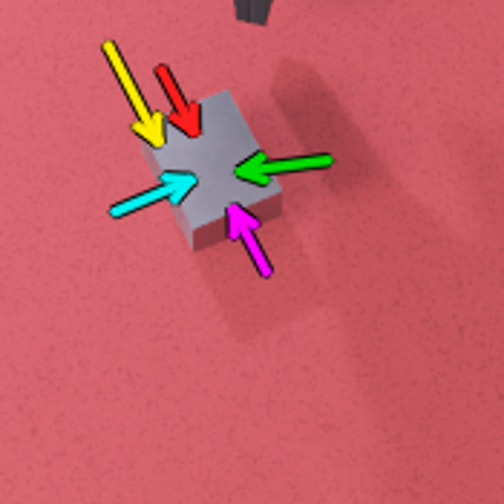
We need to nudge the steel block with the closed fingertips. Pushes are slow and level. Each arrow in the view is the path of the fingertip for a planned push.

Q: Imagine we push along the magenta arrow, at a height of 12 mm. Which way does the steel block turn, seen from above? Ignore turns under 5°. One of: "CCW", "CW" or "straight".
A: straight
